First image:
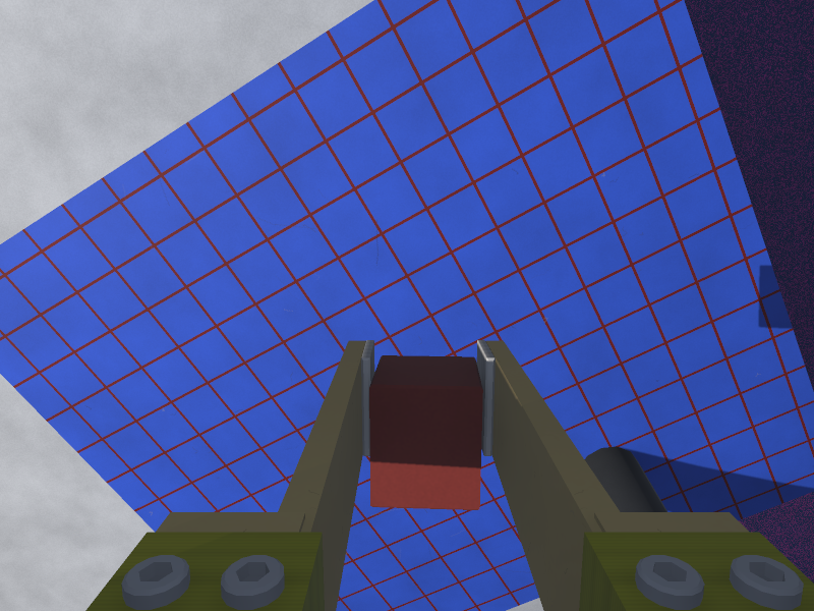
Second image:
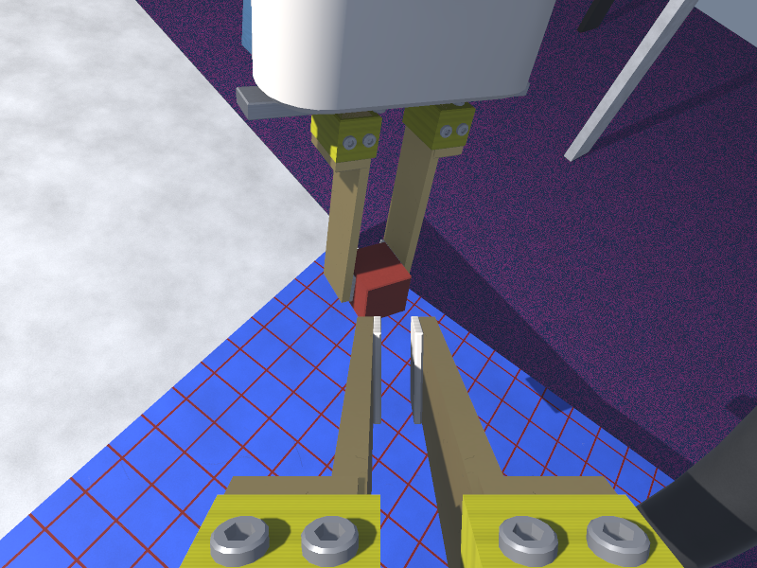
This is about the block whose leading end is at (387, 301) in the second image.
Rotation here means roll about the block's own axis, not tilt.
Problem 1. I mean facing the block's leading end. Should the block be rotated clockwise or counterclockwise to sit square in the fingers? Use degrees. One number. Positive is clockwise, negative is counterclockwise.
3
